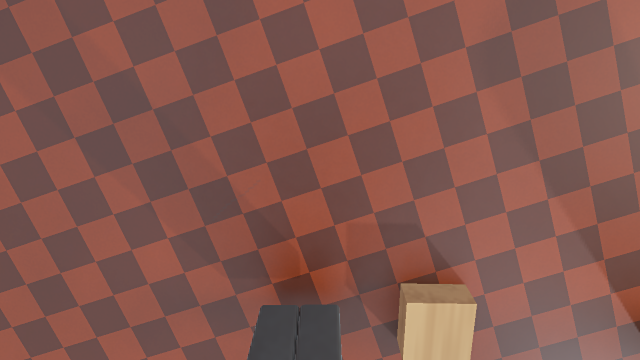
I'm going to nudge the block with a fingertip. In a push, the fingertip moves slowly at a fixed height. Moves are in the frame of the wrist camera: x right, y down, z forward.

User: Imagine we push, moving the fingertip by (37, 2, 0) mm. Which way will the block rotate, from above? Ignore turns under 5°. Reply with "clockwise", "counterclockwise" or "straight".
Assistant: straight

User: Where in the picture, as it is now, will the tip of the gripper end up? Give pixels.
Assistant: (411, 324)

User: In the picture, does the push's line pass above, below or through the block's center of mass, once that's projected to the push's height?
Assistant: Through it

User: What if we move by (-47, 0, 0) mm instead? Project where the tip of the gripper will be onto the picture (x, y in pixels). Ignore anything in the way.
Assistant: (159, 318)

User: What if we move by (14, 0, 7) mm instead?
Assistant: (340, 310)

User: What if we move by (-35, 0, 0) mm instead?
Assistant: (194, 317)
